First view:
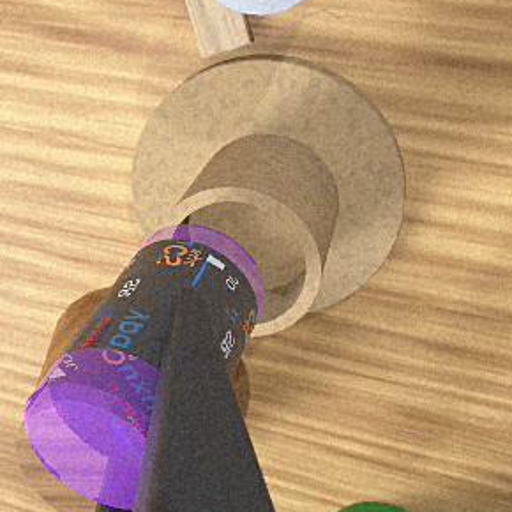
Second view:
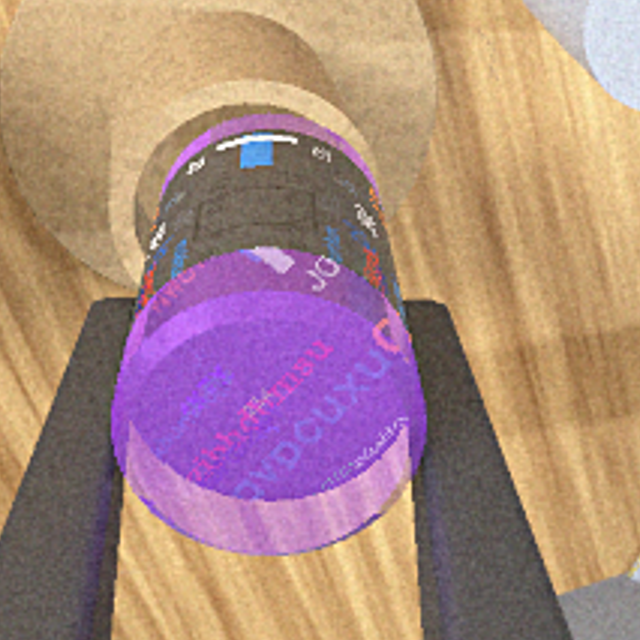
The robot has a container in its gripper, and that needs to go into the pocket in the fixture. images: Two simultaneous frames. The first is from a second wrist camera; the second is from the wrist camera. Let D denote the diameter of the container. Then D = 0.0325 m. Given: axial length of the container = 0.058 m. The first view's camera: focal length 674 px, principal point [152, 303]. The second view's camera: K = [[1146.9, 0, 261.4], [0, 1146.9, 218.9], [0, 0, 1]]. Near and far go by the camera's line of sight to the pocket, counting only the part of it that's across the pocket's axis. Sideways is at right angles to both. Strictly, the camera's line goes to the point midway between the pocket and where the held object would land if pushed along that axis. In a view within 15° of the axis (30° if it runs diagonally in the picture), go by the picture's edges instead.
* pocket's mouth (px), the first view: [235, 266]
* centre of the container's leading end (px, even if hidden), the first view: [201, 278]
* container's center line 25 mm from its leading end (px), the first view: [163, 343]
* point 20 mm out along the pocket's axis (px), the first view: [215, 306]
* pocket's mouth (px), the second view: [246, 210]
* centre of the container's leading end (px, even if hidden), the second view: [269, 213]
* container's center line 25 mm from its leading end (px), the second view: [269, 292]
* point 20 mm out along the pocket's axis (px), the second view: [260, 267]
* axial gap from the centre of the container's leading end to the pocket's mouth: 14.9 mm
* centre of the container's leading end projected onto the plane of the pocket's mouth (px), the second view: [258, 175]
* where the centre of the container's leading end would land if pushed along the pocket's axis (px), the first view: [217, 250]

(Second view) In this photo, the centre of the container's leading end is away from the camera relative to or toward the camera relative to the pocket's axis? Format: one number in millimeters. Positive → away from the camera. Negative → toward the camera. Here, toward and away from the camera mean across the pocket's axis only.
-5.5

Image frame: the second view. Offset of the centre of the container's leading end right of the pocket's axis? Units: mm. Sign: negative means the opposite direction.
3.3

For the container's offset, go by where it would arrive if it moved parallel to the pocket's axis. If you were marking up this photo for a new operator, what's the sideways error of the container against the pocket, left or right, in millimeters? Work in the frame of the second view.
Right, 3.3 mm

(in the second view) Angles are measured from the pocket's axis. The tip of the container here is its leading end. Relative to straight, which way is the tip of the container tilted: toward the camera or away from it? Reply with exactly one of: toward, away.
away

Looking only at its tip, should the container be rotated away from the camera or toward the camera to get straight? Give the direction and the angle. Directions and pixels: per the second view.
Toward the camera, 3°

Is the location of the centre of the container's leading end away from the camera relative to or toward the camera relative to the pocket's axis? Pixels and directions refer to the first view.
toward

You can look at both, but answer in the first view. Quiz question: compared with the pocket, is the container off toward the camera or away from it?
Toward it

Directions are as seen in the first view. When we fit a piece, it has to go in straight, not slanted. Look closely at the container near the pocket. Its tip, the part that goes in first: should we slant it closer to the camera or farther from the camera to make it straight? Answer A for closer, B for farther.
B

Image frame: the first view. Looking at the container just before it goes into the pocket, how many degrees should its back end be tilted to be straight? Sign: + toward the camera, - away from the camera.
+7°
